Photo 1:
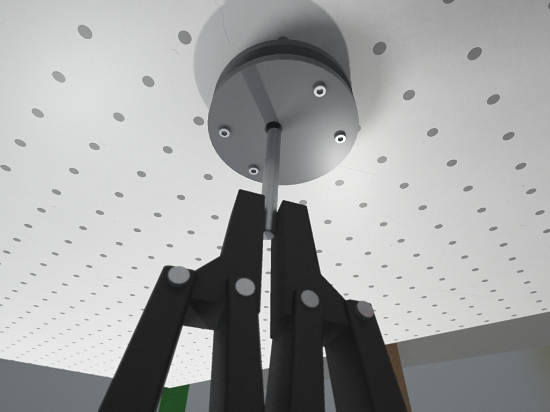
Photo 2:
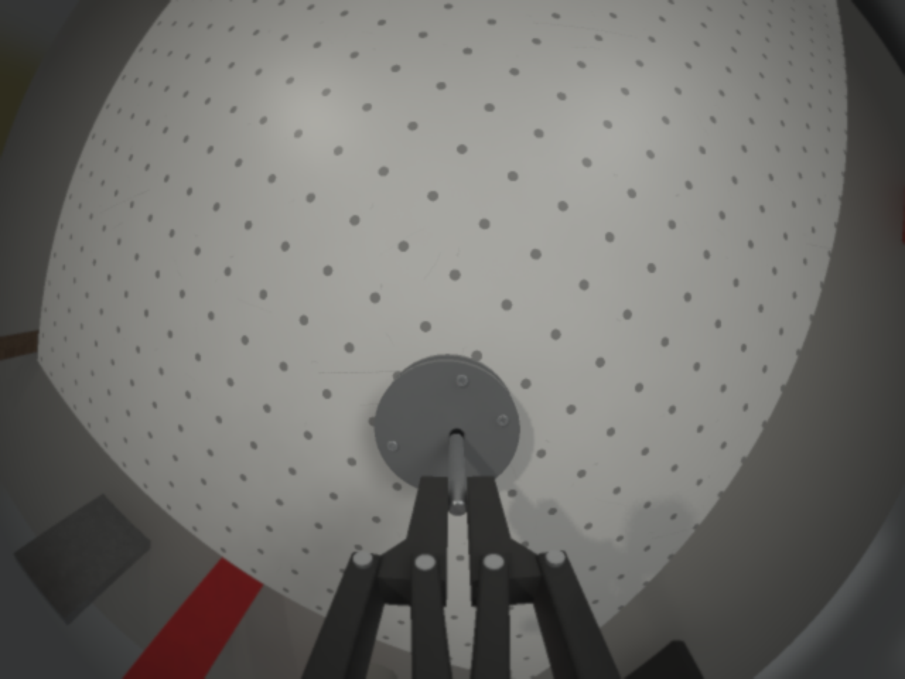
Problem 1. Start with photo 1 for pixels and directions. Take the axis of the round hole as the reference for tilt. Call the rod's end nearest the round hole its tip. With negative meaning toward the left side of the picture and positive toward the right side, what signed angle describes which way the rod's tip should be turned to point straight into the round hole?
-2°
